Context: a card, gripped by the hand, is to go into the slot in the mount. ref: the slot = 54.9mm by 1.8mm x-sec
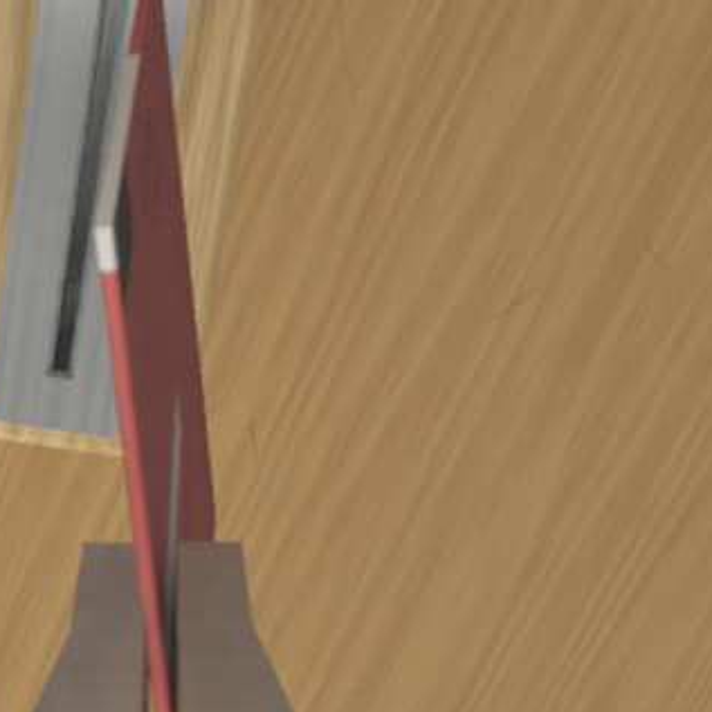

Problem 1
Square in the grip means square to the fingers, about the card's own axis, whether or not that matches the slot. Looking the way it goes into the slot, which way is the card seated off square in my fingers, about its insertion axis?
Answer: Counterclockwise
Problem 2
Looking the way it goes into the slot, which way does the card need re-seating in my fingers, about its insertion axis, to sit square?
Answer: Clockwise
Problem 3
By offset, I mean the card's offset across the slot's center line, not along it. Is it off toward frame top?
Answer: No
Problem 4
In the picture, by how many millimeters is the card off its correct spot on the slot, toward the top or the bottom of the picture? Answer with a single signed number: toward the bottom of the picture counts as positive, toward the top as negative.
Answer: +10 mm
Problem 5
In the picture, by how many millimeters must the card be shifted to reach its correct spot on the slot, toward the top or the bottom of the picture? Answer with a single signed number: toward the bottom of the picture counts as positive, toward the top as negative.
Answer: -10 mm
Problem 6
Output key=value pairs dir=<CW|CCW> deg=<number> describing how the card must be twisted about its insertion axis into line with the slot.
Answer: dir=CW deg=15
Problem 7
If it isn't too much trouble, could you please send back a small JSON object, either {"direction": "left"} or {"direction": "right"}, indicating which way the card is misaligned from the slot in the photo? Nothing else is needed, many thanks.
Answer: {"direction": "right"}
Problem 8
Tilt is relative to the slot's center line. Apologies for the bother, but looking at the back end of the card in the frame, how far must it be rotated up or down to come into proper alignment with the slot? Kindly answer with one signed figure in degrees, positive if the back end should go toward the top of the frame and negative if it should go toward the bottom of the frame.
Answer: +3°
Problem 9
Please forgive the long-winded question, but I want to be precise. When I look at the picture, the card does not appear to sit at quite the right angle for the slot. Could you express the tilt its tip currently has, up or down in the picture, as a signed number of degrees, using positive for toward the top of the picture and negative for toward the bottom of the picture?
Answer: +3°
